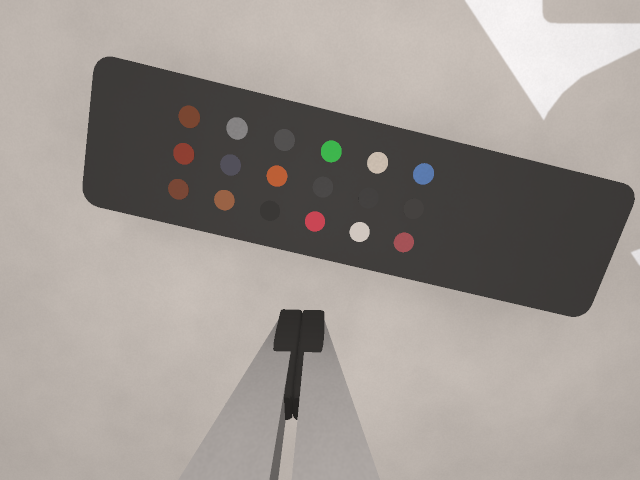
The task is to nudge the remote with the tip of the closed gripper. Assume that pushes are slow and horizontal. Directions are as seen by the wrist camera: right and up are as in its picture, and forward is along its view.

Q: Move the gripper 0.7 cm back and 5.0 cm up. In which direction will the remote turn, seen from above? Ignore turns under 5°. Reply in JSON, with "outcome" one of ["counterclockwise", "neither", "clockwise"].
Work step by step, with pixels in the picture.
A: The push goes from (302, 319) to (301, 189).
In the picture, it goes mostly up.
The center of mass is at (353, 196).
The push's line passes left of the center of mass.
Pushing up, left of the center of mass, turns it clockwise.
Answer: {"outcome": "clockwise"}

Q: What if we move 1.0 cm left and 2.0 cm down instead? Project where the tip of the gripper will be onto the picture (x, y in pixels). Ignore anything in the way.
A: (276, 370)

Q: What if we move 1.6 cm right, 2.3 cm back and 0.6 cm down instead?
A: (351, 362)
